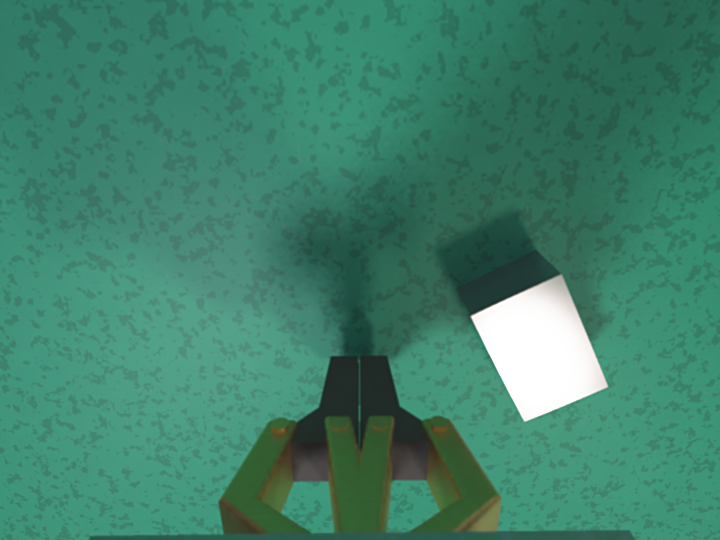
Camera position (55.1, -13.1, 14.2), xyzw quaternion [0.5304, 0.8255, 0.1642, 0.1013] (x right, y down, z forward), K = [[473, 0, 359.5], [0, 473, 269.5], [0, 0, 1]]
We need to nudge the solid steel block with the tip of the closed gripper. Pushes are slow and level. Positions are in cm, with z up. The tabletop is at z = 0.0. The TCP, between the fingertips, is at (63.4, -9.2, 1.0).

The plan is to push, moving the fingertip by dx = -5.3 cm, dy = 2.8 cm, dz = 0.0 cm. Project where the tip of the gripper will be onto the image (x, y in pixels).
(516, 271)

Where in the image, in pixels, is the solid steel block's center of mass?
(530, 335)

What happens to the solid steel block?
It slides, and turns clockwise by about 50° (seen from above).

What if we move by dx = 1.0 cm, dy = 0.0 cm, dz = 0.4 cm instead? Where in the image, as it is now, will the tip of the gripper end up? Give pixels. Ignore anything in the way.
(346, 402)

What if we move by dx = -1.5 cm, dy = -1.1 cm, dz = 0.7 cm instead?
(348, 336)
